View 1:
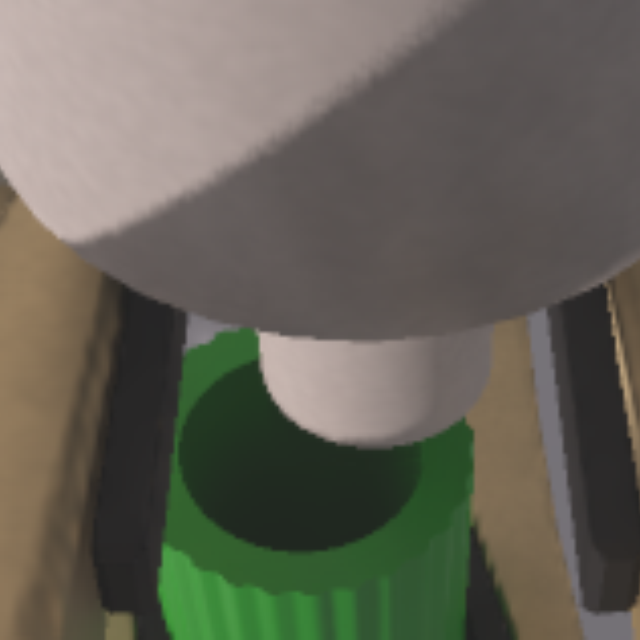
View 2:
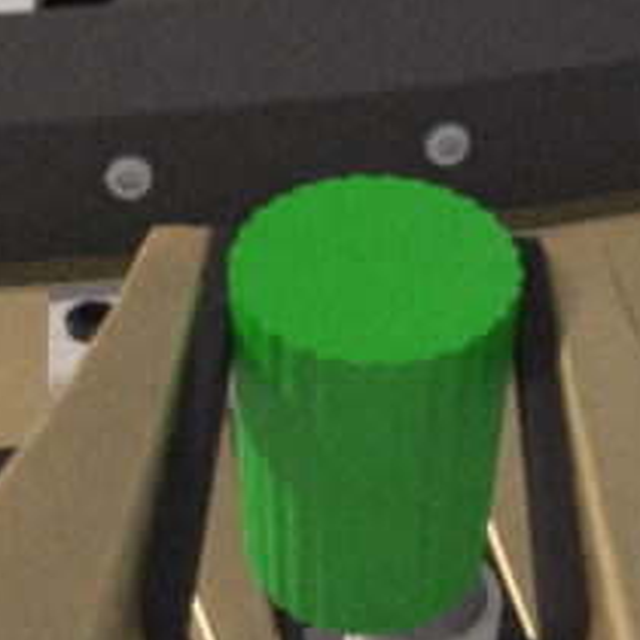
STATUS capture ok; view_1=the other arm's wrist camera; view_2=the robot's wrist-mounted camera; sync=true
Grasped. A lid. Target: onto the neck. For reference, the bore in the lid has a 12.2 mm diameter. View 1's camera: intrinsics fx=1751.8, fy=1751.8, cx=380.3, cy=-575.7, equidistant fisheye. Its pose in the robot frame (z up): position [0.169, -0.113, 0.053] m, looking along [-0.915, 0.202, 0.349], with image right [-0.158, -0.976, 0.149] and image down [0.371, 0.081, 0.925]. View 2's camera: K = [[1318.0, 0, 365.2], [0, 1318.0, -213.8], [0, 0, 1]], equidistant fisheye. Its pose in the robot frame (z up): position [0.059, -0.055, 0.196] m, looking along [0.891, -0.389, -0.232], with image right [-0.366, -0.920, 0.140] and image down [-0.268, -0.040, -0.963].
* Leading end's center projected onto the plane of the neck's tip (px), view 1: [297, 404]
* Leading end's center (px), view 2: [365, 540]
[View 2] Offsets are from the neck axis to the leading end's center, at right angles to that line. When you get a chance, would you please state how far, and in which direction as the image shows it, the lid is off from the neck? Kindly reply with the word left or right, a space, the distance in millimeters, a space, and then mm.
left 4.4 mm
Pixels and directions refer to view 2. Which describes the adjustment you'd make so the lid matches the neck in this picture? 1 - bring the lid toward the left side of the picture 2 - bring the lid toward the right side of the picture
2
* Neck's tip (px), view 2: [424, 594]
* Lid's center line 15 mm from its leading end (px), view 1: [312, 576]
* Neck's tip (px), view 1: [376, 358]
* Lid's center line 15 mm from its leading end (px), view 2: [370, 403]
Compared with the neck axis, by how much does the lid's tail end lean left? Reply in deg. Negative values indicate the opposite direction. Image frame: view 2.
-0.4
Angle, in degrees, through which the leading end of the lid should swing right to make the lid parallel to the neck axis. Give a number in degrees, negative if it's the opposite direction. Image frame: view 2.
0.4
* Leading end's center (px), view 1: [301, 448]
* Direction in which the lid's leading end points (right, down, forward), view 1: [-0.01, -0.90, -0.44]
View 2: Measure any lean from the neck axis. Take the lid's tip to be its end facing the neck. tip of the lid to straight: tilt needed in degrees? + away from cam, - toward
-2.9°
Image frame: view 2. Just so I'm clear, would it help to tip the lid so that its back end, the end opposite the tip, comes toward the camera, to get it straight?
No
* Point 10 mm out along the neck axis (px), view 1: [380, 465]
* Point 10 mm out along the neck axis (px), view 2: [430, 507]
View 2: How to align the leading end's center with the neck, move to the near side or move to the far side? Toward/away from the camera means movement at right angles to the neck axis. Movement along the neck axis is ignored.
Near side
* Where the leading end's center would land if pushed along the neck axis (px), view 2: [364, 573]
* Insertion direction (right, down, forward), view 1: [-0.02, -0.92, -0.39]
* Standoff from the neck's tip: 4.0 mm
